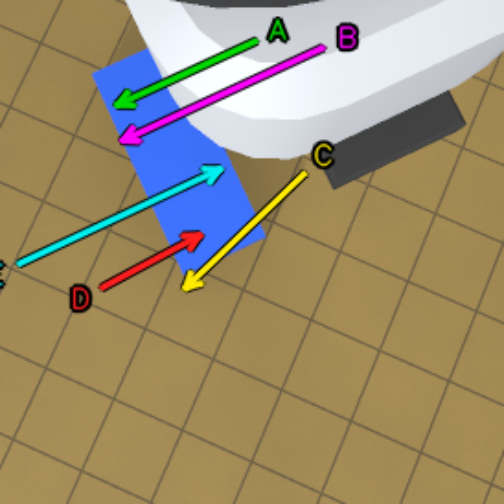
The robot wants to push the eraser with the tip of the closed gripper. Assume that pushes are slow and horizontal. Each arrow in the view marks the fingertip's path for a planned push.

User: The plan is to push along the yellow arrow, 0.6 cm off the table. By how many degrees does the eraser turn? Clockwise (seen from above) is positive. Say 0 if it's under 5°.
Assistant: 37
